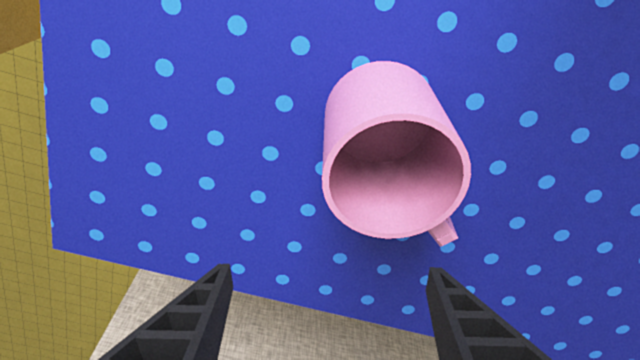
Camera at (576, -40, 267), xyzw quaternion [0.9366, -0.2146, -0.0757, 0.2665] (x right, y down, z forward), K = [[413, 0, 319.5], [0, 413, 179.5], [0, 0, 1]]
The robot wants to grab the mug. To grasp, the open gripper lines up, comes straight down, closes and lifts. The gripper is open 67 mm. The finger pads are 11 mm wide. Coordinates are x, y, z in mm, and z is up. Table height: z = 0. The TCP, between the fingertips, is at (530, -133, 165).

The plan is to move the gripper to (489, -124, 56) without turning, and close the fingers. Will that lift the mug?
No.

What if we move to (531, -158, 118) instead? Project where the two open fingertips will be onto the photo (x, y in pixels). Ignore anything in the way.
(283, 237) and (427, 239)

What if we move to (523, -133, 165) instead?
(213, 282) and (405, 286)

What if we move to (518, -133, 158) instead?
(207, 272) and (390, 275)

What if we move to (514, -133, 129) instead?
(217, 225) and (374, 227)

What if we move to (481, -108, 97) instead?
(148, 170) and (285, 172)

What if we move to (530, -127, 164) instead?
(223, 260) and (420, 263)

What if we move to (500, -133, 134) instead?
(187, 243) and (344, 246)
